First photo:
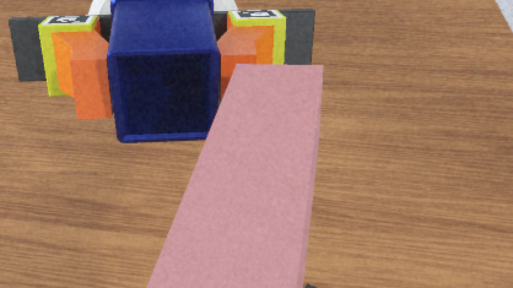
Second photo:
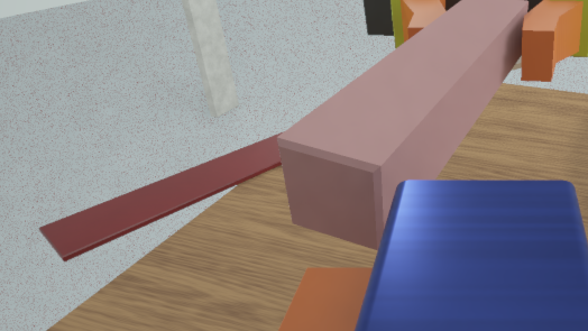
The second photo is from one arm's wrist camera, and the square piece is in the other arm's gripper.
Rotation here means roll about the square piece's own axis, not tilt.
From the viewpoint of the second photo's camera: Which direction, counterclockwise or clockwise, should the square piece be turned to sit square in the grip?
counterclockwise
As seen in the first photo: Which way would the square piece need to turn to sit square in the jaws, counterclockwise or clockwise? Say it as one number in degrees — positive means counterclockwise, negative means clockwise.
-5.5
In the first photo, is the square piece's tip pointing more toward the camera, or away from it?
away
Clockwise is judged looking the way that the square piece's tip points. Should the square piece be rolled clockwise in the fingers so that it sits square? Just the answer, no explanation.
yes
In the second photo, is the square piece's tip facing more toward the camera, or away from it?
toward
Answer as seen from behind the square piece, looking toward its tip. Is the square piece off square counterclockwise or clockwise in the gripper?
counterclockwise
